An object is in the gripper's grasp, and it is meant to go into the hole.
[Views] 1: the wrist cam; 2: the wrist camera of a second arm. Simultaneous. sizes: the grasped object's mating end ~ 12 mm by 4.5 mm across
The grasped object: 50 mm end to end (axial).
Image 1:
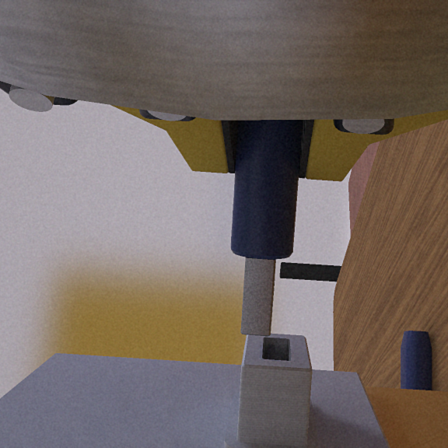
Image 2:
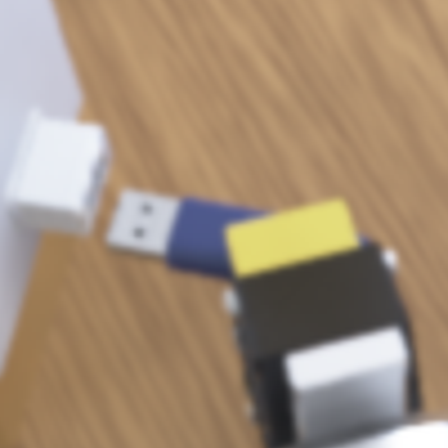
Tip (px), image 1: (257, 323)
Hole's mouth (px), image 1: (276, 348)
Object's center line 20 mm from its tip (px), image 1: (265, 199)
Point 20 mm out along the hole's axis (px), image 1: (284, 237)
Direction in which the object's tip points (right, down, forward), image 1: [-0.07, 0.99, 0.14]
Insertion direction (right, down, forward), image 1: [-0.06, 0.99, 0.09]
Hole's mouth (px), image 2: (96, 182)
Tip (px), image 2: (116, 220)
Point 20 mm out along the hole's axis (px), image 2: (194, 196)
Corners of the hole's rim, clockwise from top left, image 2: (102, 149), (106, 161), (90, 215), (86, 203)
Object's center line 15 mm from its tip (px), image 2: (190, 235)
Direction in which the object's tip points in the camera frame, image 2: [-0.98, -0.19, 0.10]
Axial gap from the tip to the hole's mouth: 7.0 mm
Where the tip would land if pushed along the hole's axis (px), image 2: (81, 215)
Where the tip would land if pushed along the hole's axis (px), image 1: (254, 365)
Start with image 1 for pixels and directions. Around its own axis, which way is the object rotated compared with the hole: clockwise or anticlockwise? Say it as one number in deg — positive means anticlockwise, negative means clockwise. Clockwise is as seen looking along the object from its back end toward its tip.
-1.1
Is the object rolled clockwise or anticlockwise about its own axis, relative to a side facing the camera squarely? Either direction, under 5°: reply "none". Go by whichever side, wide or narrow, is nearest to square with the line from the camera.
none
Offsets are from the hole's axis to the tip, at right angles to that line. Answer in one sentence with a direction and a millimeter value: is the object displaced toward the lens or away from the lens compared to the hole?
It is displaced 9.5 mm toward the lens.
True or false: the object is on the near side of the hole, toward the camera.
True
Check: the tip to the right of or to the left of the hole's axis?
Left
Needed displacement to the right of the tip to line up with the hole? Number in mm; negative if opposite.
3.5
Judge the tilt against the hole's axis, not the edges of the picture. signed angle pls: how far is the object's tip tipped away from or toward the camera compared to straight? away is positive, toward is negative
+2.7°
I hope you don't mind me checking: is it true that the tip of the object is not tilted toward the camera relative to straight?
Yes
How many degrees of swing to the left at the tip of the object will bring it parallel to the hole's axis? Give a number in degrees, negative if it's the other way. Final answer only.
-0.3
